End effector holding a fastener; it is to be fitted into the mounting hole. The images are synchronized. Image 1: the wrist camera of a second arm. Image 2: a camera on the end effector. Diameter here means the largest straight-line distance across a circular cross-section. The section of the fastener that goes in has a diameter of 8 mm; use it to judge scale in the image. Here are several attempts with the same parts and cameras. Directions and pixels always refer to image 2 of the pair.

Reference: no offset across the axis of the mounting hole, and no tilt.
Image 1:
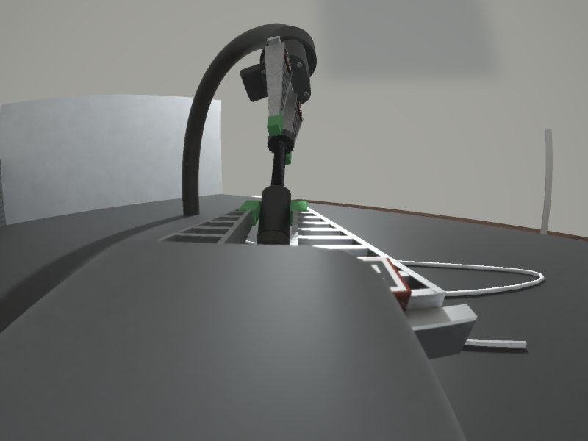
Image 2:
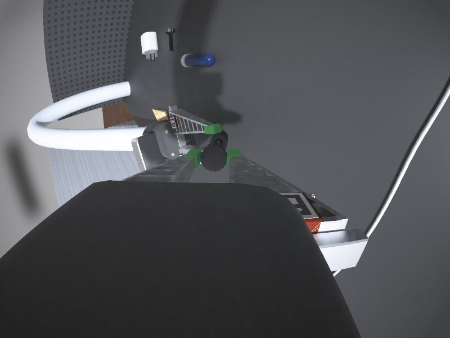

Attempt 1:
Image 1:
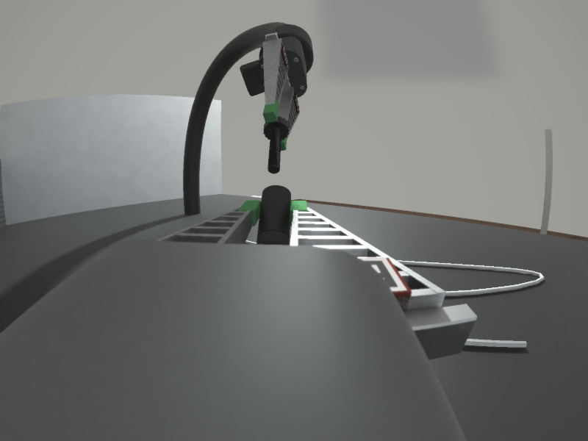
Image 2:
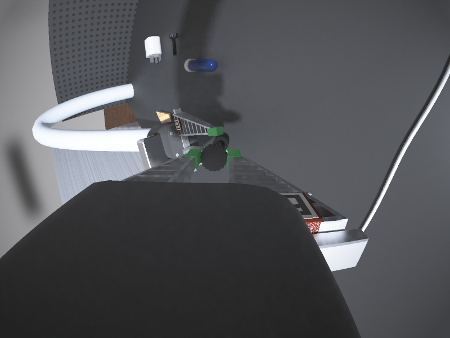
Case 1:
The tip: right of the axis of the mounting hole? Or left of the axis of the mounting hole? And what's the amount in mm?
0.0 mm
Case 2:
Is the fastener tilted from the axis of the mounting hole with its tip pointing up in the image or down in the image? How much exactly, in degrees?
down, 1°

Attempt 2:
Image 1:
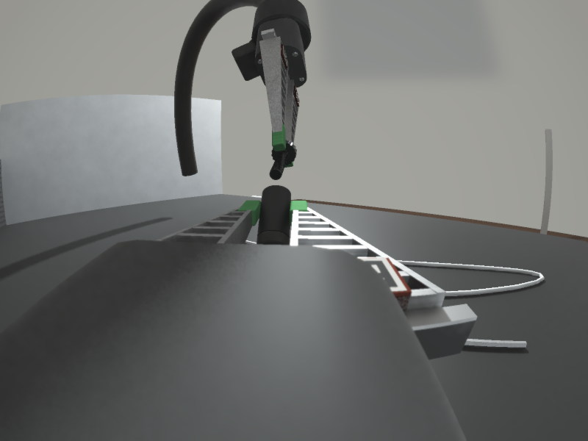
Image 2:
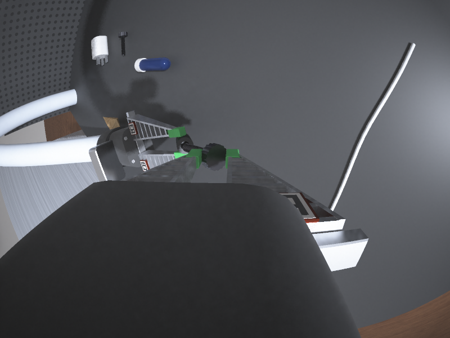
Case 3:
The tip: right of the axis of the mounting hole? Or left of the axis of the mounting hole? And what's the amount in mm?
left, 0.1 mm
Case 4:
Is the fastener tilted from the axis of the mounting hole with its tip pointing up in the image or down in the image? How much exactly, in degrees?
down, 1°

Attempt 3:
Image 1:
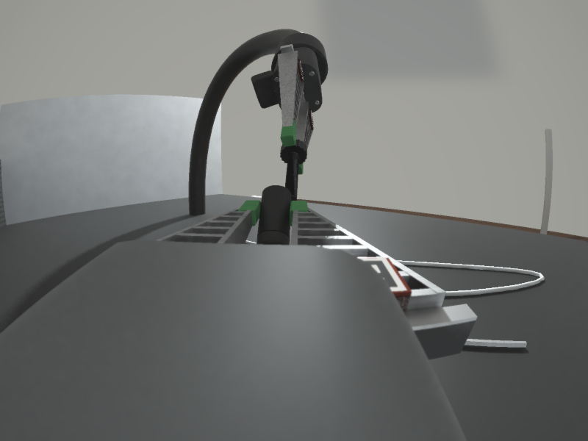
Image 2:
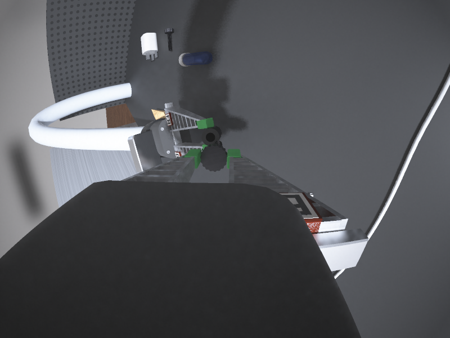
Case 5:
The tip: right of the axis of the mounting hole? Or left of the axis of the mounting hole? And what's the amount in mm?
right, 7.3 mm
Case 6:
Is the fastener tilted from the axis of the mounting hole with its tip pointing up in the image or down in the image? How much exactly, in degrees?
up, 1°
